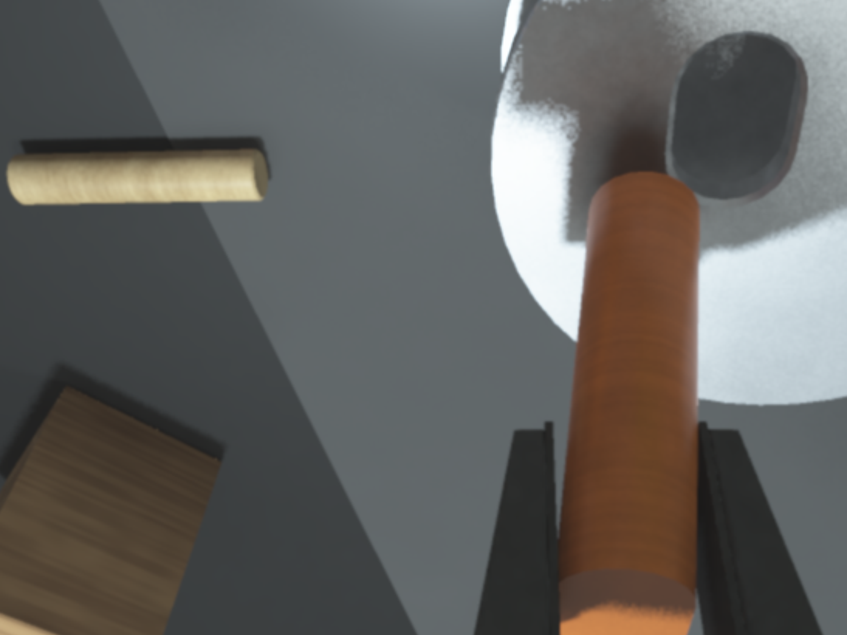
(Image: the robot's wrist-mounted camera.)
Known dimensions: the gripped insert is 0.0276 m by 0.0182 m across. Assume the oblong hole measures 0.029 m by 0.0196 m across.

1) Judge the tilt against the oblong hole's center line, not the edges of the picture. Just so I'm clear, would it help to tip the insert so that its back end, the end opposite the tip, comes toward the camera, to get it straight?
Yes
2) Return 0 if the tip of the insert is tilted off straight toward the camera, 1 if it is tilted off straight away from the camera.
0
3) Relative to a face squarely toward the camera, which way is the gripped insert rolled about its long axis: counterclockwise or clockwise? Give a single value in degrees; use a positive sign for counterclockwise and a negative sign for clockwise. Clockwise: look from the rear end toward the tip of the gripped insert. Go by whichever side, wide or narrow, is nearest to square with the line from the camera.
-3
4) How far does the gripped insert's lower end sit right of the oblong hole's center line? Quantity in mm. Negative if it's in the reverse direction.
-17.3
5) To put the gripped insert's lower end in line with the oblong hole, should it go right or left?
right
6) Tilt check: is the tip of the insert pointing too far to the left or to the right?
right
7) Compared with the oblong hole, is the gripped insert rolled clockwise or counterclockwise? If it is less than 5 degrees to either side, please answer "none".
none
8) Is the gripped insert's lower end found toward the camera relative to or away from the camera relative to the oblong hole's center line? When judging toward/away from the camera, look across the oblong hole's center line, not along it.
away
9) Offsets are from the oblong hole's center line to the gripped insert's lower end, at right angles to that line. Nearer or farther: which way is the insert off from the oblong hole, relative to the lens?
Farther
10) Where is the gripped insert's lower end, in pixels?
(641, 235)
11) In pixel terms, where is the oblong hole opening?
(734, 125)
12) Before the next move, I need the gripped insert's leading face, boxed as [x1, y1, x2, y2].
[586, 172, 699, 290]
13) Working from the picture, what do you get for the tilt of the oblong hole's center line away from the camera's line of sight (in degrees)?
30 degrees
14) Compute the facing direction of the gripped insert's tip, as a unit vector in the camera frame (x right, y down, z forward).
[0.11, -0.84, 0.54]
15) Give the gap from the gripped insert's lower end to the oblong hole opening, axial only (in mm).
8.4 mm
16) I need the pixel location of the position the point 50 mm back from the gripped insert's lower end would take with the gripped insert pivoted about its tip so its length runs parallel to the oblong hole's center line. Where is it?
(655, 451)
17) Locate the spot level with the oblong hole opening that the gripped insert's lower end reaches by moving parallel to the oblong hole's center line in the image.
(639, 207)
